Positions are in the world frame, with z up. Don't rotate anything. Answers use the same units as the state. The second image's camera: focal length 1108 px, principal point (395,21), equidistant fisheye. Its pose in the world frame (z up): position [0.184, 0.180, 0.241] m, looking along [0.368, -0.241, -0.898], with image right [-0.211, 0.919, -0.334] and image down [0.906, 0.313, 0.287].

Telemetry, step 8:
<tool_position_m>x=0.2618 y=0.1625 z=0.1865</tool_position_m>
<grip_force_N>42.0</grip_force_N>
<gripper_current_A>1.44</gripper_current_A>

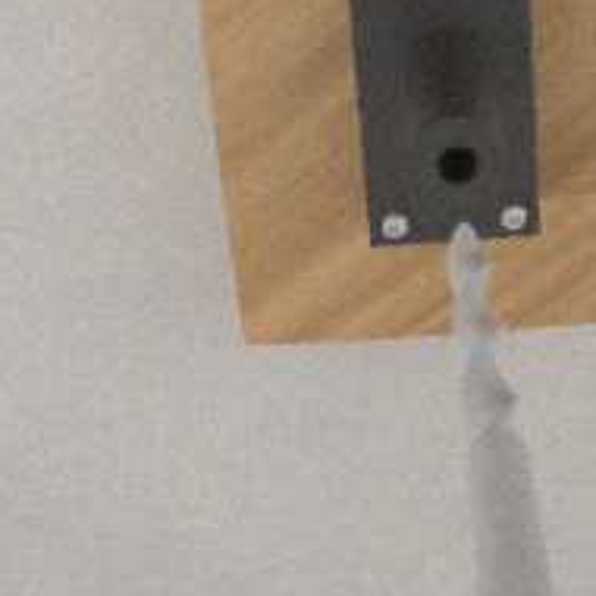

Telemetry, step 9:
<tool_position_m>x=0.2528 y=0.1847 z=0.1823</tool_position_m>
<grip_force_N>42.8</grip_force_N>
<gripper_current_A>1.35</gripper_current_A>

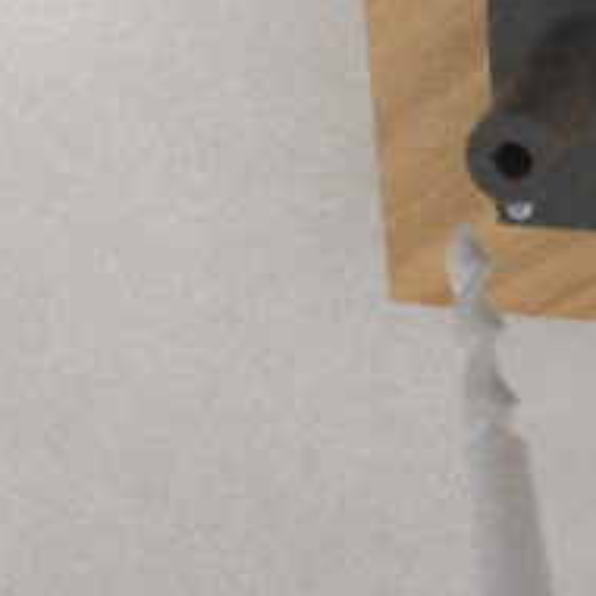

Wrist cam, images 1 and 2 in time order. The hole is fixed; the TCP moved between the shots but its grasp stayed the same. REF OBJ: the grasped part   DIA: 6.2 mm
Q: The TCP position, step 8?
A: x=0.2618 y=0.1625 z=0.1865
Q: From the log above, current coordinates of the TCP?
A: x=0.2528 y=0.1847 z=0.1823
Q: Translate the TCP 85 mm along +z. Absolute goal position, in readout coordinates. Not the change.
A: x=0.2528 y=0.1847 z=0.2673
